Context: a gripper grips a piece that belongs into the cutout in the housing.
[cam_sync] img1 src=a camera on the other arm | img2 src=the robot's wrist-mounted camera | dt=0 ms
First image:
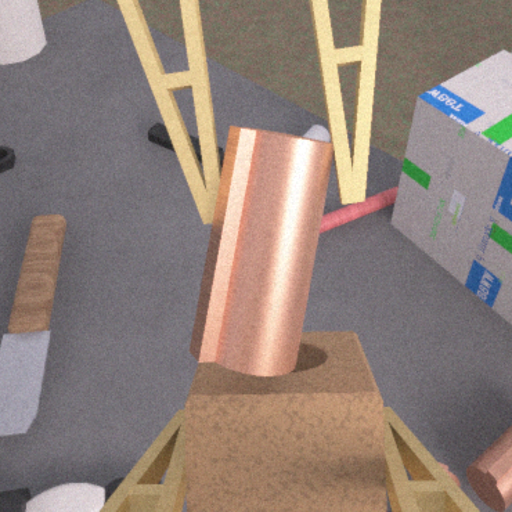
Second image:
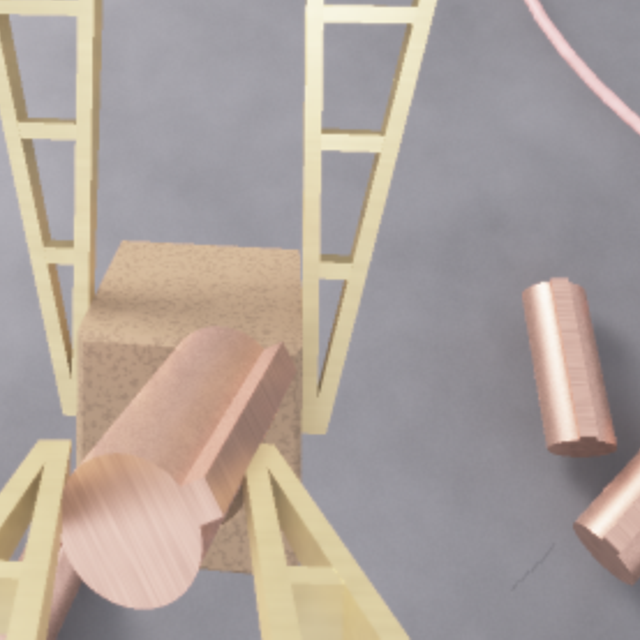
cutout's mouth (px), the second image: [188, 473]
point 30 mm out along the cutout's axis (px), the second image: [169, 582]
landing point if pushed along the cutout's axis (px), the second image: [226, 366]
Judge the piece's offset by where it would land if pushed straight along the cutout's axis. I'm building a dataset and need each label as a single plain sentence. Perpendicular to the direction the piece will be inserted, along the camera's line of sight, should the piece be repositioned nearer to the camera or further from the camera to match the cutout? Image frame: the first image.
It should be repositioned further from the camera.
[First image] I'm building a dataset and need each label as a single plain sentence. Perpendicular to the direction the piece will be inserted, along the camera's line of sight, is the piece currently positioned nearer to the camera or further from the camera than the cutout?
It is positioned nearer to the camera.
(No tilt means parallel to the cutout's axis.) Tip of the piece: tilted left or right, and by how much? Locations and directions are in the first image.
Left by 12°
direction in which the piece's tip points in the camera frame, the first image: [-0.18, 0.98, -0.02]
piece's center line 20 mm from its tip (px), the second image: [188, 438]
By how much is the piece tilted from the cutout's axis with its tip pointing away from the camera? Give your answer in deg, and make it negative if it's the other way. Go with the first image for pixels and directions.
2
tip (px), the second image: [223, 384]
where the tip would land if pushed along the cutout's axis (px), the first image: [250, 388]
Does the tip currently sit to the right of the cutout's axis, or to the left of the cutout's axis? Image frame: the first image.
left
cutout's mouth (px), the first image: [281, 354]
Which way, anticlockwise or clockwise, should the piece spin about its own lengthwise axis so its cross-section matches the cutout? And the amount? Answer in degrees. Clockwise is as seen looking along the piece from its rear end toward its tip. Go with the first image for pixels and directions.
30° clockwise
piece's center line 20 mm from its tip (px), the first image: [267, 258]
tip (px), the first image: [250, 354]
